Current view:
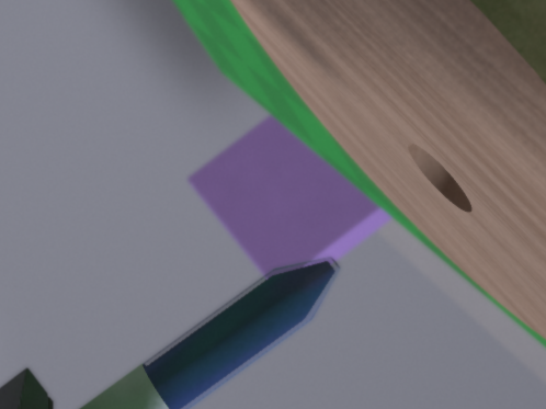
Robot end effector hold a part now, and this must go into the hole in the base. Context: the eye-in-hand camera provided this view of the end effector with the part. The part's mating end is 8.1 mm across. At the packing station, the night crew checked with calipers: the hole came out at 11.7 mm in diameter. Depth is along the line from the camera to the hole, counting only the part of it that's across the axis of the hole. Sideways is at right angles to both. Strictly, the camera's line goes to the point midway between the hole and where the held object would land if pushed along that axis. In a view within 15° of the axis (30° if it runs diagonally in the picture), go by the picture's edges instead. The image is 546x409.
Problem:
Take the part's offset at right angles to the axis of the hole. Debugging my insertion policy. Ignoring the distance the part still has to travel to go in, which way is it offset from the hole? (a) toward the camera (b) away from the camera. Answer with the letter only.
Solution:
a
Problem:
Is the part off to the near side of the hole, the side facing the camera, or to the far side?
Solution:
near
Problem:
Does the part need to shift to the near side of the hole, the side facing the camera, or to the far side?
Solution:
far
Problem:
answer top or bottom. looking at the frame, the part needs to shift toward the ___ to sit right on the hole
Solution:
top
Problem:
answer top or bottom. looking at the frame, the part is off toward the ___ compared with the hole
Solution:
bottom
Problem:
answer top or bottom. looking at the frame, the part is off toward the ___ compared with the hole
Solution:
bottom
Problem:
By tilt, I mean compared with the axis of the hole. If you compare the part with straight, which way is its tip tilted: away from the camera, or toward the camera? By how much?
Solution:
Away from the camera, 2 degrees
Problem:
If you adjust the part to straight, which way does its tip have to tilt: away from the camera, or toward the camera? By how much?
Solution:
Toward the camera, 2 degrees
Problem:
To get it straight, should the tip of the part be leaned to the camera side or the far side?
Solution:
Lean it 2° to the camera side.
